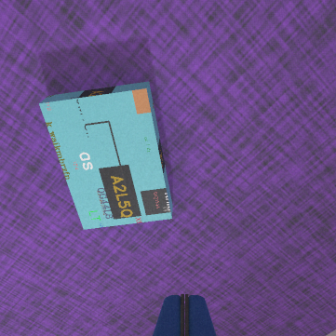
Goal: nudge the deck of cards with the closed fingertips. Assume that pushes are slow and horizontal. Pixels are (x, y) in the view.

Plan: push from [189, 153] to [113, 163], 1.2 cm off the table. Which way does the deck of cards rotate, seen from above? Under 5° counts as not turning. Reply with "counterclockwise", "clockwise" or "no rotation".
no rotation
